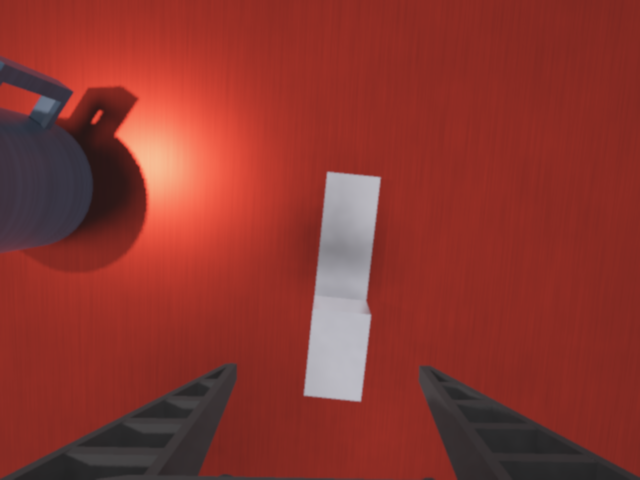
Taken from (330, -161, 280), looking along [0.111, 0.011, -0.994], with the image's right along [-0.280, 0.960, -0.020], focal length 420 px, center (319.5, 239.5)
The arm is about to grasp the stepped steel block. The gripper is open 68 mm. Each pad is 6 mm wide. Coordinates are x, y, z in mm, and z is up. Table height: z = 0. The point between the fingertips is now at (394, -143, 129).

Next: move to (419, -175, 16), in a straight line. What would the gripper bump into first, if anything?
The stepped steel block

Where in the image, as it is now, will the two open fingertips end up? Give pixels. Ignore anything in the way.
(217, 319) and (321, 320)

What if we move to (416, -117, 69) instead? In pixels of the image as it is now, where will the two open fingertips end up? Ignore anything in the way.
(298, 374) and (428, 376)

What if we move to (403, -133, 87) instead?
(270, 356) and (413, 357)
